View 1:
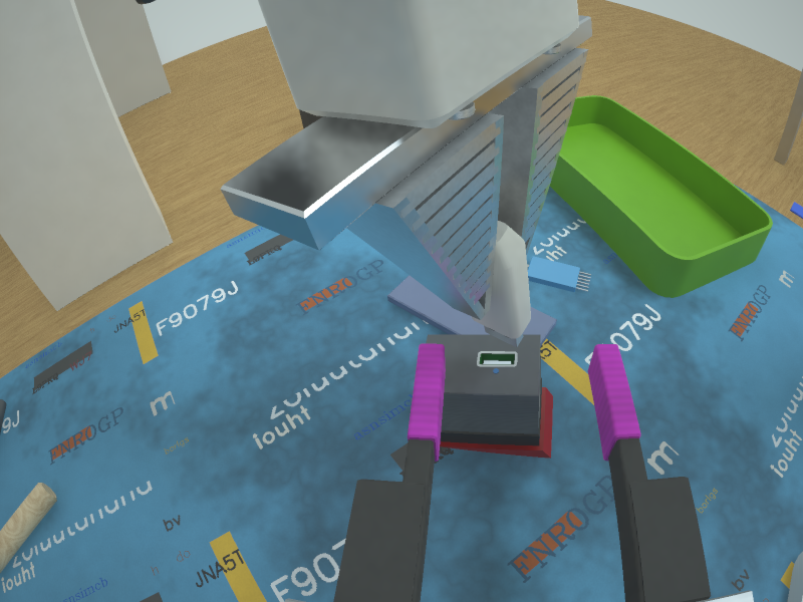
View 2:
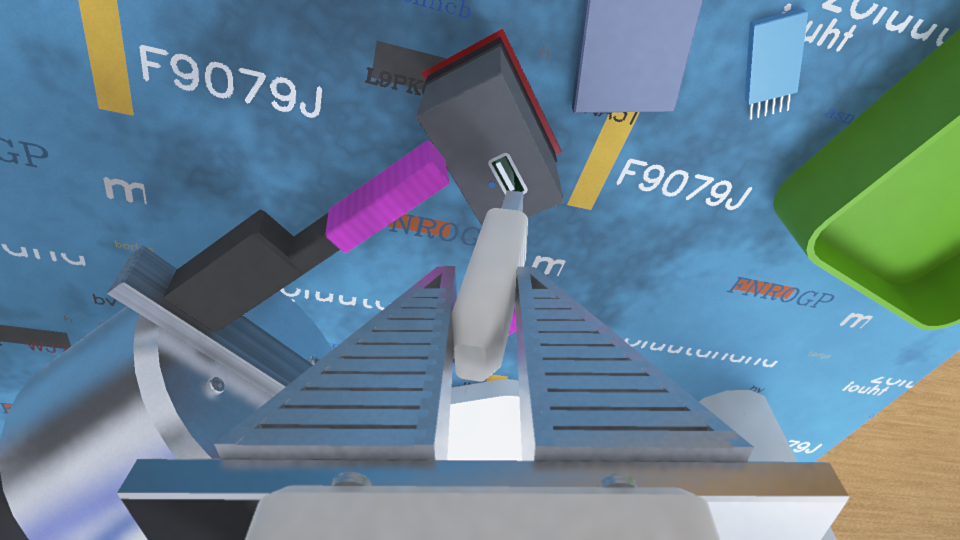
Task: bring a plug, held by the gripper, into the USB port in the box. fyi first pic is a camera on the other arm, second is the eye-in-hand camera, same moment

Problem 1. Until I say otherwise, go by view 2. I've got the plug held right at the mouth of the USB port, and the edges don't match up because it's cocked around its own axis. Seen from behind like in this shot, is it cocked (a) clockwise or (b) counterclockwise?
a
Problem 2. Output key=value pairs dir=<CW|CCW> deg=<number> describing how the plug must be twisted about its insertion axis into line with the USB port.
dir=CCW deg=28
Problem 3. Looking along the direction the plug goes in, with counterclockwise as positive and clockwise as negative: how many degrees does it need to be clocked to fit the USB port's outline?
28°
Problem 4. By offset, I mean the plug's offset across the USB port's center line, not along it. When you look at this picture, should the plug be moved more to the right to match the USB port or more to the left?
left
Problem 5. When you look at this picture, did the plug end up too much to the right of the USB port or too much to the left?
right
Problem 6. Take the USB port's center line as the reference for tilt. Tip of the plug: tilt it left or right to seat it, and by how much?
Left by 11°
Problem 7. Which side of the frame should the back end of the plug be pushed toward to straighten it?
Right
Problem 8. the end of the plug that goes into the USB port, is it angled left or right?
right
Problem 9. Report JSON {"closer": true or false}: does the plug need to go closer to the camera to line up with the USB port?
{"closer": true}
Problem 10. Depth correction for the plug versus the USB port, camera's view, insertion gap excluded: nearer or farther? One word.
nearer
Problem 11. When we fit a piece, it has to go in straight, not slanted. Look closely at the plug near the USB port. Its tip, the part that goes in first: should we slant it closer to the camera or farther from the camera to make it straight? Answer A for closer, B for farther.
B
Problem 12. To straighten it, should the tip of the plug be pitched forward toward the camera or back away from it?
The tip should be pitched back away from the camera.
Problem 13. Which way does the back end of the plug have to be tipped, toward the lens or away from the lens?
Toward the lens
